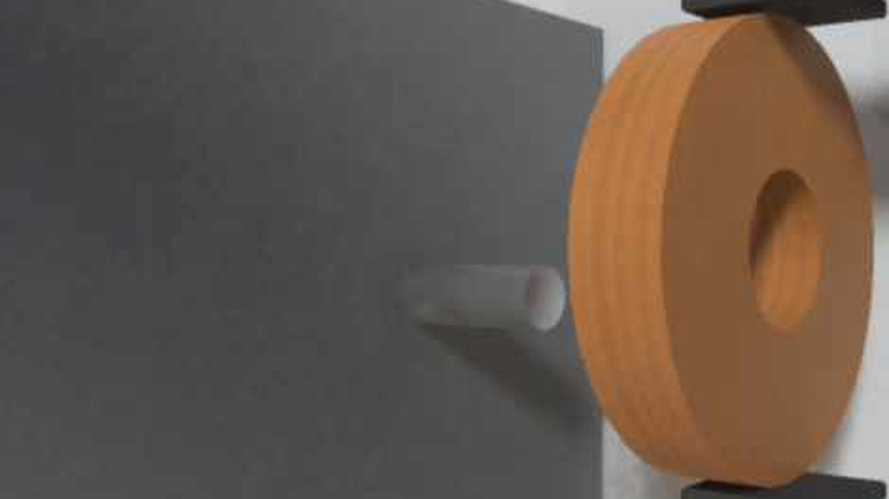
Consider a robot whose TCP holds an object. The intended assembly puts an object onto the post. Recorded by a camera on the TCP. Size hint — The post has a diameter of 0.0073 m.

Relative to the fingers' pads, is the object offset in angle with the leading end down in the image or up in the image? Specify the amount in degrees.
0°
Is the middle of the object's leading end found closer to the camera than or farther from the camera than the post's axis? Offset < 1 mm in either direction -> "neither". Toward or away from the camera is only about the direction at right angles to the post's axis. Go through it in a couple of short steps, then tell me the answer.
Leading end at (703, 249), post at (544, 297)
Gap along the axis ≈ 19.2 mm
Pushed straight on, it lands at (560, 249)
Its miss has a component of 14.9 px farther from the camera
Scale that way ≈ 5.47 px/mm
Offset = 14.9 / 5.47 = 2.7 mm
=> Farther
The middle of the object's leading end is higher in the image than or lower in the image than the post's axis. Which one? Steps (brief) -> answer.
Leading end at (703, 249), post at (544, 297)
Gap along the axis ≈ 19.2 mm
Pushed straight on, it lands at (560, 249)
Its miss has a component of 48.8 px up in the image
Scale that way ≈ 8.71 px/mm
Offset = 48.8 / 8.71 = 5.6 mm
=> Higher
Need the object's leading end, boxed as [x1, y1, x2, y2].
[567, 24, 798, 475]
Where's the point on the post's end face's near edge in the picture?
(523, 298)
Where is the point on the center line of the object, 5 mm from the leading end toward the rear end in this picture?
(744, 249)
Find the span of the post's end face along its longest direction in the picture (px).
64 px
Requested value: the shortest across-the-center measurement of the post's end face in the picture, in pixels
40 px
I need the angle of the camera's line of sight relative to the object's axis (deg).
59°
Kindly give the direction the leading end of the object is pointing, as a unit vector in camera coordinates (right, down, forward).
[-0.85, 0.00, 0.53]
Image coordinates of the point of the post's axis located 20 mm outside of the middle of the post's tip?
(695, 302)
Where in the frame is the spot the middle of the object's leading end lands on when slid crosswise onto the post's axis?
(688, 302)
